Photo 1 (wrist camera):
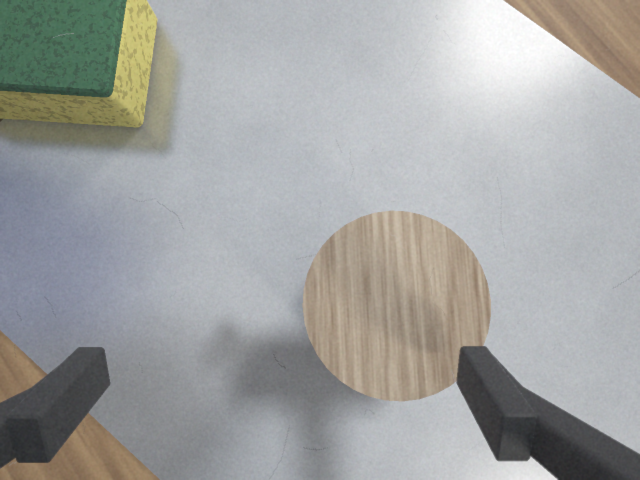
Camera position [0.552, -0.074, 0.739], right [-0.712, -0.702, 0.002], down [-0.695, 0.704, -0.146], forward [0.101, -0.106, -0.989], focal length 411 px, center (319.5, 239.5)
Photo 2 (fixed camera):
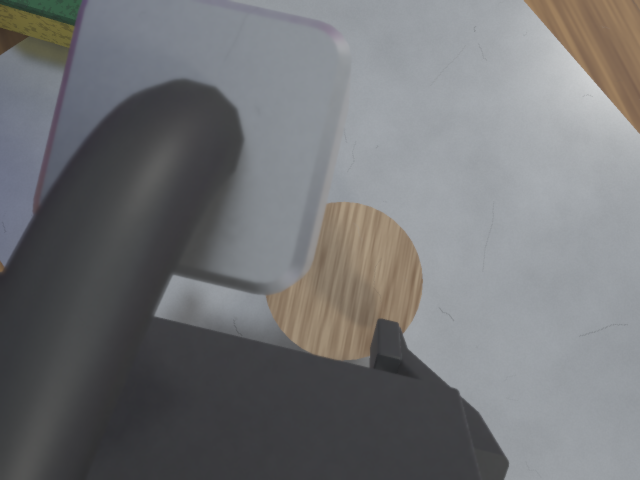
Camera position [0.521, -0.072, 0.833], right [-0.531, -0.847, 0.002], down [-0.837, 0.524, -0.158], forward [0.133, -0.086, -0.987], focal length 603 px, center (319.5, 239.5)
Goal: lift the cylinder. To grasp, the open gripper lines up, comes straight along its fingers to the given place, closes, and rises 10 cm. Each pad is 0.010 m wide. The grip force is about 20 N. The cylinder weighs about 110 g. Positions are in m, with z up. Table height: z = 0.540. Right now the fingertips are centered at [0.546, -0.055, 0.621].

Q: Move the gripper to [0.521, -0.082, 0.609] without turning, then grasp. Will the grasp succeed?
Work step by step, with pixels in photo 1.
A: Open fingertips: [251, 354] and [565, 353]
Their height above the table: 0.069 m
Way in: clear.
The fingers overlap it by 0.003 m from their tips.
They meet a corner or a slope.
That's too steep for friction to hold.
Answer: No

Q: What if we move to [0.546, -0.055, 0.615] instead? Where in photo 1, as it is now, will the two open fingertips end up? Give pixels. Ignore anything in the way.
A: [119, 362] and [450, 361]

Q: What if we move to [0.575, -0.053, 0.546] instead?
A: [146, 297] and [355, 297]
